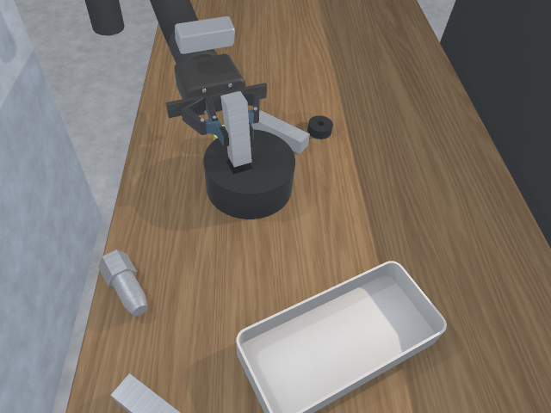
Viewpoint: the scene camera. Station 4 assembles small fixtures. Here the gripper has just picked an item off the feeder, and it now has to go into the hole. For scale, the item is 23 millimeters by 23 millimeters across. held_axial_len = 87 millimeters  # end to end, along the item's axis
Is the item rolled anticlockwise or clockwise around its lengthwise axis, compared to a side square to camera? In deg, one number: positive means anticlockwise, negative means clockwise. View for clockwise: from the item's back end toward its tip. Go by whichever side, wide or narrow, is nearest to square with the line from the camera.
+16
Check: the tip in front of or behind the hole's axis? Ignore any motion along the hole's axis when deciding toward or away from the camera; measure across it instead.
Behind
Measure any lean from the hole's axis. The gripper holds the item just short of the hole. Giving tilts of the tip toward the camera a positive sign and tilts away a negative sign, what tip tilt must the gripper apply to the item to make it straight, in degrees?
-4°
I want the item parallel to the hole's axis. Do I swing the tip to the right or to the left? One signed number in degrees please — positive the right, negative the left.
-4
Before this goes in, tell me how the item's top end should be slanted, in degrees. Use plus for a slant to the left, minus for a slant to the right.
-4°
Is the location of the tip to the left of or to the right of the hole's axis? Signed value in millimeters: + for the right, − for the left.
+1
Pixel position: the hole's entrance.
(239, 164)
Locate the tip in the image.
(239, 159)
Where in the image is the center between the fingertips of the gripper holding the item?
(238, 138)
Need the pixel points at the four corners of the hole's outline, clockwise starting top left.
(225, 160), (244, 154), (253, 168), (233, 174)
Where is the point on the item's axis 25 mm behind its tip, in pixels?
(238, 143)
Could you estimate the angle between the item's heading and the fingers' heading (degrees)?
85
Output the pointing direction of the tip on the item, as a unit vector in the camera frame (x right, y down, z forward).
[0.02, 0.69, 0.72]
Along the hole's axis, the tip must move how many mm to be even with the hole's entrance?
4 mm
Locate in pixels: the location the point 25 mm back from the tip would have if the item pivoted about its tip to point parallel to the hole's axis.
(239, 144)
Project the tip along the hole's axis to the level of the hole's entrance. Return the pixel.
(239, 161)
